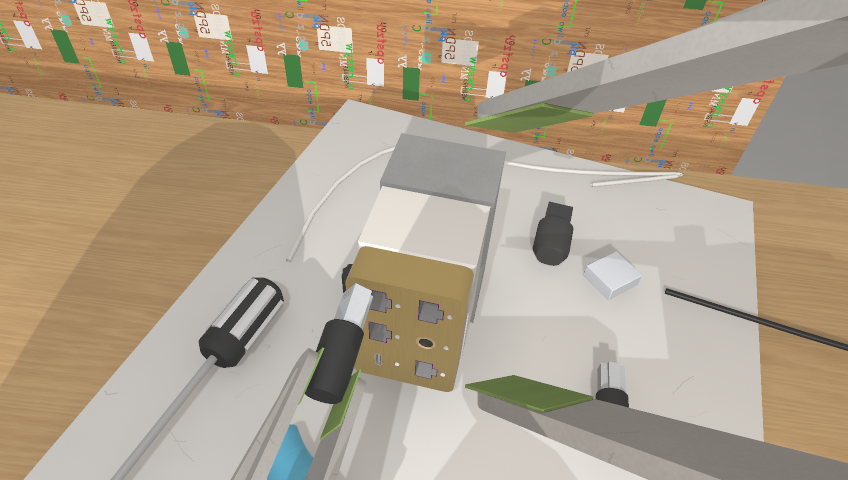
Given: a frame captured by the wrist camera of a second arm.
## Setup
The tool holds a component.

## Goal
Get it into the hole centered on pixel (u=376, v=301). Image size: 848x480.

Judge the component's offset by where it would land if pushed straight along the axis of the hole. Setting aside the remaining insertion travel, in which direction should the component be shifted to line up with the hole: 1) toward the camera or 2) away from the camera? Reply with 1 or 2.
2

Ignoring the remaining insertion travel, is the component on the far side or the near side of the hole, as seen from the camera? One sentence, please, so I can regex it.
It is on the near side.

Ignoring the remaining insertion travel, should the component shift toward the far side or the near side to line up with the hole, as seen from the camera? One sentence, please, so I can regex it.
It should shift toward the far side.

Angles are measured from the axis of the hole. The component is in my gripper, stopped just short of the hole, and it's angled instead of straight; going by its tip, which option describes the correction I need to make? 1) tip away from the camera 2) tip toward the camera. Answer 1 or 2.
1

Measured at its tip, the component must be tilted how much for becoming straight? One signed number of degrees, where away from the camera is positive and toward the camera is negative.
+9°

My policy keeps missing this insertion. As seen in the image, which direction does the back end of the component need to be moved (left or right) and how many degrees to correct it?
Left, 3 degrees

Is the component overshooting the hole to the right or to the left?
left

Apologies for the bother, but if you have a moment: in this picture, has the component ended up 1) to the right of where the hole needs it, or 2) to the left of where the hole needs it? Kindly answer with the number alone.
2

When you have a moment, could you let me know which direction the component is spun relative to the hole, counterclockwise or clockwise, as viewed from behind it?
Clockwise

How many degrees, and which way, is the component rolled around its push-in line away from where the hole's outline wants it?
31° clockwise.
